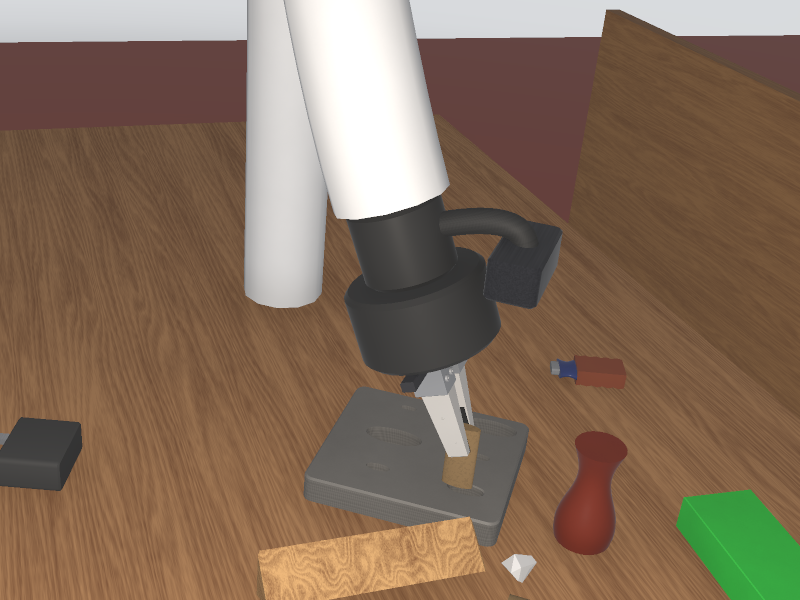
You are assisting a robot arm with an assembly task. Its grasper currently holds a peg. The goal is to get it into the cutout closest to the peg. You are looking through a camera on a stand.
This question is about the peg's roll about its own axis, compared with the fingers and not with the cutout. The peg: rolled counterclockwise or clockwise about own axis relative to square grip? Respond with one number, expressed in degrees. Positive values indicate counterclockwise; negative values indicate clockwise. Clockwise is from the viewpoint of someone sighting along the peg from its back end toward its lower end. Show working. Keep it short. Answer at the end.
Across its lower end, its midline runs from (442,479) to (471,487)
Square in the fingers, that would run from (442,479) to (471,487)
So it's rolled about 0°
=> 0
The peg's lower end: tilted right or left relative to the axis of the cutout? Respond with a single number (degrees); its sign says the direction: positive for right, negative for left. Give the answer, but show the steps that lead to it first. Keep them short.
Lower end at (456,483)
30 mm back along its center line: (462,442)
If it were straight, that would be at (462,443)
The difference has a component of 0.2 px right
At about 1.7 px/mm, that's 0.2 / 1.7 = 0.1 mm
Its back end leans asin(0.1 / 30) = 0° that way
=> 0
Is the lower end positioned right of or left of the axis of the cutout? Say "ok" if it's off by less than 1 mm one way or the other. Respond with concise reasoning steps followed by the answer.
Lower end at (456,483), cutout at (465,488)
Gap along the axis ≈ 2.8 mm
Pushed straight in, it lands at (456,487)
Its miss has a component of 9.8 px left
Scale that way ≈ 1.66 px/mm
Offset = 9.8 / 1.66 = 5.9 mm
=> Left
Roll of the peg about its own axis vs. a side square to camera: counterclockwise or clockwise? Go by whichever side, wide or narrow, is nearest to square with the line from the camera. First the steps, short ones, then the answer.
Across its lower end, its midline runs from (442,479) to (471,487)
Square to the camera, that would run from (441,481) to (472,486)
So it's rolled about 11° clockwise
=> Clockwise
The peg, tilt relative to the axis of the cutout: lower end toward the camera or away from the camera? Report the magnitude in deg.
Toward, 1°
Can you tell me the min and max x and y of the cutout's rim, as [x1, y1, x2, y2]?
[448, 482, 483, 495]
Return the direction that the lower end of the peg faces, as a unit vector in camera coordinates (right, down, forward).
[-0.09, 0.88, 0.46]
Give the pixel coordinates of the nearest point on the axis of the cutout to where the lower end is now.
(466,485)
